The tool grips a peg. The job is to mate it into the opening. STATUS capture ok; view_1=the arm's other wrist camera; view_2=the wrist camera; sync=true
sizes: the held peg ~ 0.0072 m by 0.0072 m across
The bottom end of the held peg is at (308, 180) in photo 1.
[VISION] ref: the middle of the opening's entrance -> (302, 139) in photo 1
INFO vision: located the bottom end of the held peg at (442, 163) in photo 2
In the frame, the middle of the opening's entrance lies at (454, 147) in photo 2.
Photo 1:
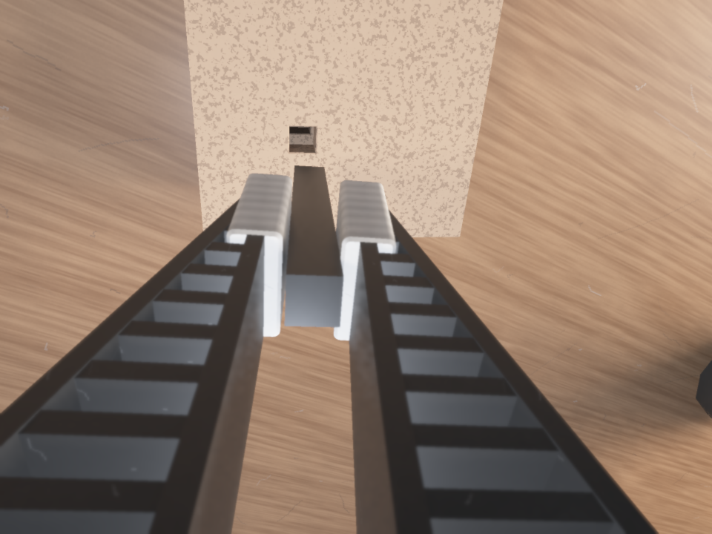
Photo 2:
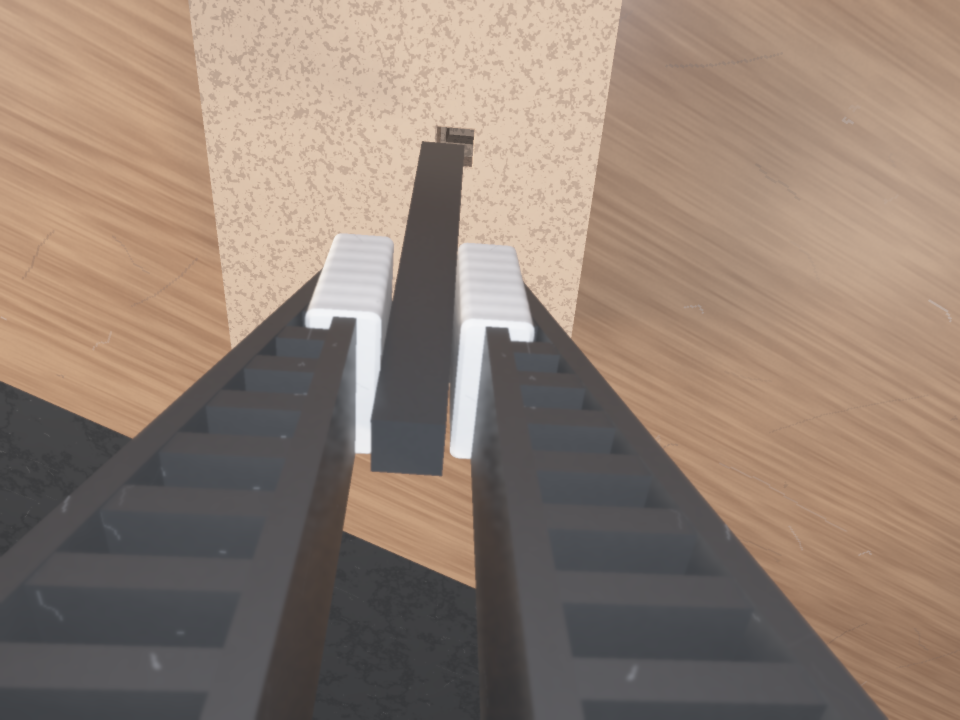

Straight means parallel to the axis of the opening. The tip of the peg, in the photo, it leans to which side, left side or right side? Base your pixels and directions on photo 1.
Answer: right
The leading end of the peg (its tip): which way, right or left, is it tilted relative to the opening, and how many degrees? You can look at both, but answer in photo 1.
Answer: Right, 2°
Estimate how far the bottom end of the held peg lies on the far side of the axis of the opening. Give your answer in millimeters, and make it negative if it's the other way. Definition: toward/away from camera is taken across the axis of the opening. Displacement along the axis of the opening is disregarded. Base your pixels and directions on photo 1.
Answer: 3
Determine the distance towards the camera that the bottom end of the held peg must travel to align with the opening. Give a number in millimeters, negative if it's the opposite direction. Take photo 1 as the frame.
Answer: 3
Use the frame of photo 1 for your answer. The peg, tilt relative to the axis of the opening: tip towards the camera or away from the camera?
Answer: away
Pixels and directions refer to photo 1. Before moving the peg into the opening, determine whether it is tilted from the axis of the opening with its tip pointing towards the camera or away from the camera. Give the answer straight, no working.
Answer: away
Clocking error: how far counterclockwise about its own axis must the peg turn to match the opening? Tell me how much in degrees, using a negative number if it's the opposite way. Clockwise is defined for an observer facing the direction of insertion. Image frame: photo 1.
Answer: 2
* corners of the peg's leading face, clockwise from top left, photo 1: (294, 165), (324, 167), (322, 196), (293, 194)
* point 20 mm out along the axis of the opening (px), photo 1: (308, 164)
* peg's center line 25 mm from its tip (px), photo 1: (309, 209)
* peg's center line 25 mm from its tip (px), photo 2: (433, 235)
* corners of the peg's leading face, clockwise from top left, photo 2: (421, 141), (464, 144), (461, 184), (420, 181)
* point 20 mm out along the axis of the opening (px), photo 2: (443, 175)
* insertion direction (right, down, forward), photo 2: [0.07, -0.50, 0.86]
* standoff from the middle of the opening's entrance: 23 mm
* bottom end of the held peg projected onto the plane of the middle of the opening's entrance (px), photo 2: (455, 131)
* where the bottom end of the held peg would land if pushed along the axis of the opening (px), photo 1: (302, 150)
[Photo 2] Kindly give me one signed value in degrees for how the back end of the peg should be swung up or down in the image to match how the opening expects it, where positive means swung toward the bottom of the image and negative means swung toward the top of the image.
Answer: -8°
